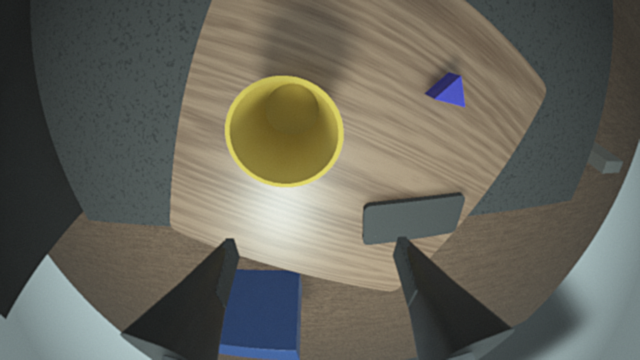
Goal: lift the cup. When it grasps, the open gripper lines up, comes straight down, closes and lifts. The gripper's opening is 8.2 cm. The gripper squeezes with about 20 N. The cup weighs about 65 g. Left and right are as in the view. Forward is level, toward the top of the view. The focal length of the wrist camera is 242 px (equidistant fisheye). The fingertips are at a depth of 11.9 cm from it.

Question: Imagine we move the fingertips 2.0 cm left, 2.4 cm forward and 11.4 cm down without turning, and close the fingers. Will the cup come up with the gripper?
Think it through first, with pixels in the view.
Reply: Open fingertips: (246, 128) and (340, 127)
Their height above the table: 4.0 cm
Way in: a finger hits the cup at (227, 137).
Answer: No.
